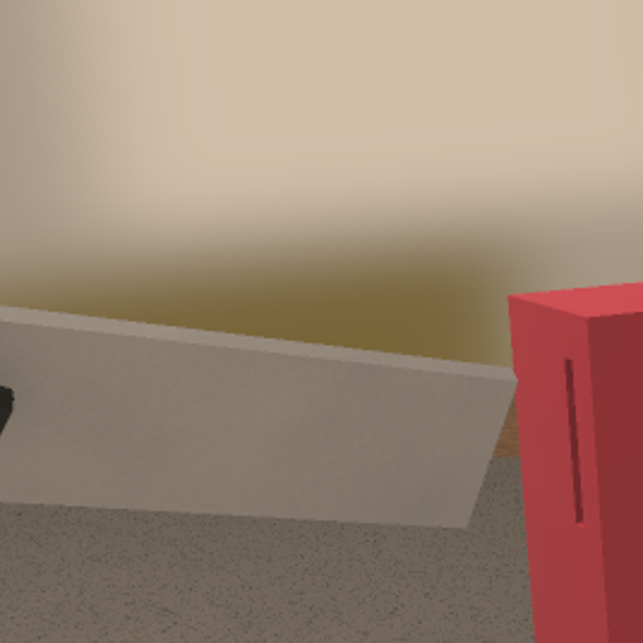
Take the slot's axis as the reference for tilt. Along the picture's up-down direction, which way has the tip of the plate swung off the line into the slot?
Downward
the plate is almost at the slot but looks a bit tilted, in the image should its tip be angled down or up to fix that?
its tip should be angled up.
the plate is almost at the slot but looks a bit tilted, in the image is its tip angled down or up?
its tip is angled down.
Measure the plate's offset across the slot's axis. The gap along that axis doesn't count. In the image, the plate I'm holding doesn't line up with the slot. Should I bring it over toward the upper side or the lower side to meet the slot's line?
lower
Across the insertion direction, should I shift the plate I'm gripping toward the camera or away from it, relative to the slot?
I should shift it away from the camera.
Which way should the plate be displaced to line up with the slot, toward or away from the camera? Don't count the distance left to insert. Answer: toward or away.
away
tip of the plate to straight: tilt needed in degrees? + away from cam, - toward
-11°
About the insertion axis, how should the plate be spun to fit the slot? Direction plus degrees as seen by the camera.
CCW 24°
